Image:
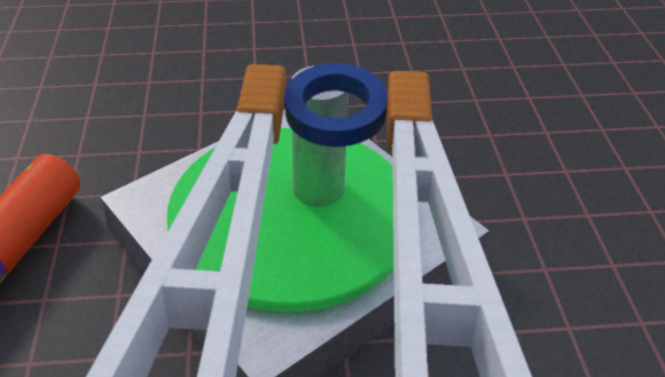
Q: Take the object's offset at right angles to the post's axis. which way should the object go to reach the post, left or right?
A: left
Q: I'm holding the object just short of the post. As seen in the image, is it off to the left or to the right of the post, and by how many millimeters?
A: To the right, 4 mm
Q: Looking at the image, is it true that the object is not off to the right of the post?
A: No
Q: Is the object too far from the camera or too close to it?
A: Too close to the camera, by 15 mm.
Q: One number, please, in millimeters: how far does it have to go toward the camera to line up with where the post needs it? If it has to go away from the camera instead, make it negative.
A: -15 mm
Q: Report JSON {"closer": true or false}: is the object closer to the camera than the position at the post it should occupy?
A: {"closer": true}
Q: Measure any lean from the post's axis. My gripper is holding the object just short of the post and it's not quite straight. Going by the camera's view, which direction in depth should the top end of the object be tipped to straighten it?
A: Away from the camera
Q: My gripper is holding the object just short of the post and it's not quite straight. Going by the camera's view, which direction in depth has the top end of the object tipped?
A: Toward the camera
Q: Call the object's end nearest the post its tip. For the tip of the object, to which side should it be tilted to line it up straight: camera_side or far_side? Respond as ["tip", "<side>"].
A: ["tip", "camera_side"]
